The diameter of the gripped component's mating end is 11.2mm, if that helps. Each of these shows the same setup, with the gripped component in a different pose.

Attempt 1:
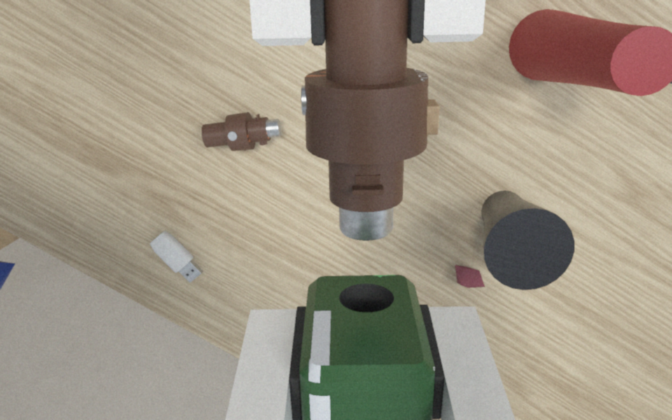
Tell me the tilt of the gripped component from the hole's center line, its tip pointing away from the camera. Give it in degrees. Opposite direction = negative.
2.3

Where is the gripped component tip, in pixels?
(366, 228)

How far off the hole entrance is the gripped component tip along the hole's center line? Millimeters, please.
14.2 mm

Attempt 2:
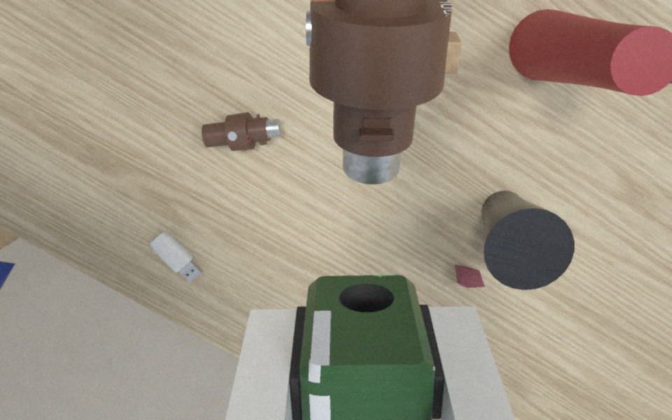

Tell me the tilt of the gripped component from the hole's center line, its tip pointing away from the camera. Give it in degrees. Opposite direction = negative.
14.0

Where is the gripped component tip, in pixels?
(370, 169)

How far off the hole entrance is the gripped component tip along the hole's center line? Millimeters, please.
28.1 mm

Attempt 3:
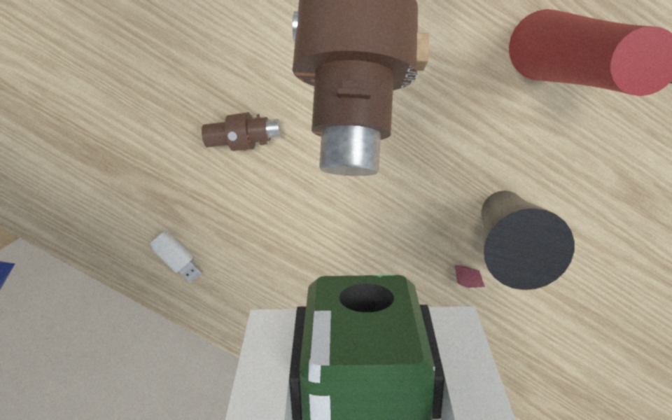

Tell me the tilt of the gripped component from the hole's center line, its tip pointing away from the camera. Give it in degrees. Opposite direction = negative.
-27.9

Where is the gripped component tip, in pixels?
(348, 171)

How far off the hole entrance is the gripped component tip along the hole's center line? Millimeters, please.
29.5 mm

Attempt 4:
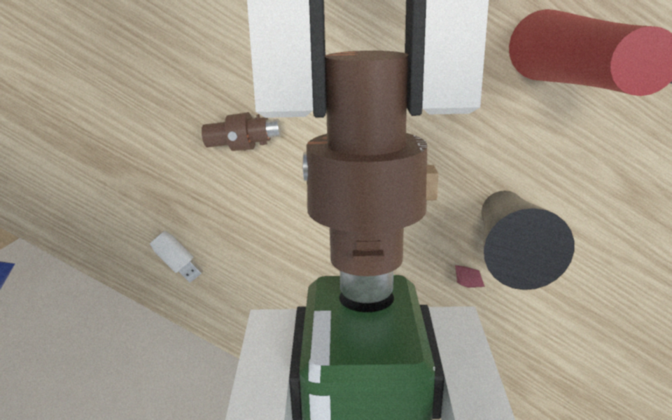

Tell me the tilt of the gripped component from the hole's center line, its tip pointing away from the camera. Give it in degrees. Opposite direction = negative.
0.0

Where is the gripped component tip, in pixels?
(366, 289)

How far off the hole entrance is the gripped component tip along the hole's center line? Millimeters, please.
2.0 mm

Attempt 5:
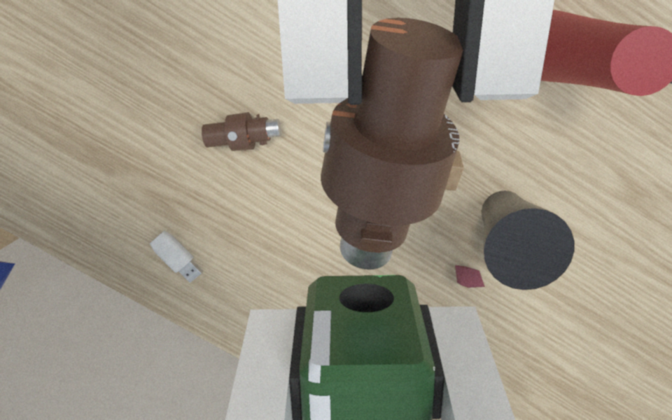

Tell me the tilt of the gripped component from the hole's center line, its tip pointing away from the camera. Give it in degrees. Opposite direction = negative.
18.4

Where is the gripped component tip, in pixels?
(365, 251)

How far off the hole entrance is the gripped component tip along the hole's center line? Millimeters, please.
9.0 mm

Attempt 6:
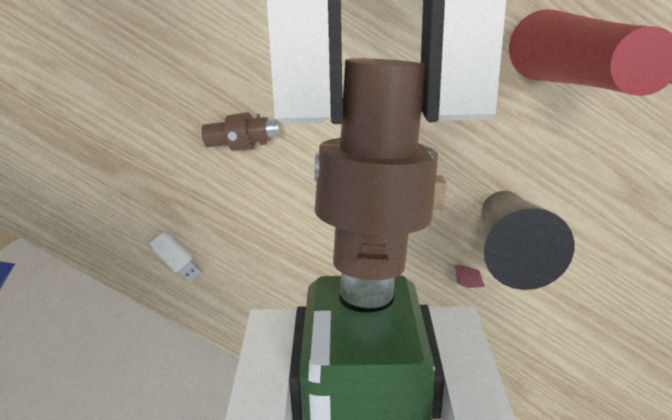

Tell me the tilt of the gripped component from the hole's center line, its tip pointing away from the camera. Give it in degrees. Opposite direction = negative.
-3.0

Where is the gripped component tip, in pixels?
(366, 295)

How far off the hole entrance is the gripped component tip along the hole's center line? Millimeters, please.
0.6 mm
